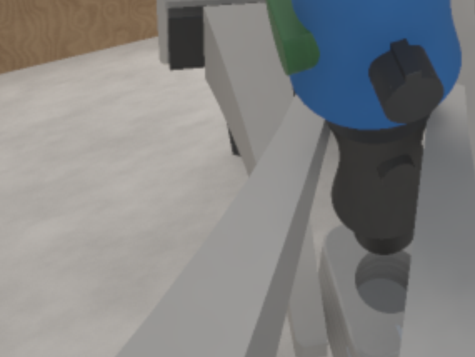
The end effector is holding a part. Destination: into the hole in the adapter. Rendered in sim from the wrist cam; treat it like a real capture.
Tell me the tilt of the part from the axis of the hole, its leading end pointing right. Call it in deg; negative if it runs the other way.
9
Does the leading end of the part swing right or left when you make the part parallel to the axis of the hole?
Left
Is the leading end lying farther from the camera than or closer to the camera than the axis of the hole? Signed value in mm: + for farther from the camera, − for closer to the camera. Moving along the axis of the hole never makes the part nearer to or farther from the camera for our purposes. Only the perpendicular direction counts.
4.3
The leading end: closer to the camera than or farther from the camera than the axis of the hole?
Farther
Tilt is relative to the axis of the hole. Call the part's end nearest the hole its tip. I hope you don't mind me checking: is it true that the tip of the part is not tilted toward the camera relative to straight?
Yes
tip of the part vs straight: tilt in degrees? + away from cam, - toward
+3°
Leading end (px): (385, 225)
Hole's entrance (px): (389, 279)
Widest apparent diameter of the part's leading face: 63 px
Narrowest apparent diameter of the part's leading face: 57 px
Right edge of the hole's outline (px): (422, 287)
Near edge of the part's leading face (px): (378, 254)
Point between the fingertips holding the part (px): (384, 91)
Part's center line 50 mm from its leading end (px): (375, 61)
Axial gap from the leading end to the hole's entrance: 11.3 mm
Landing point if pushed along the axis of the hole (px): (378, 256)
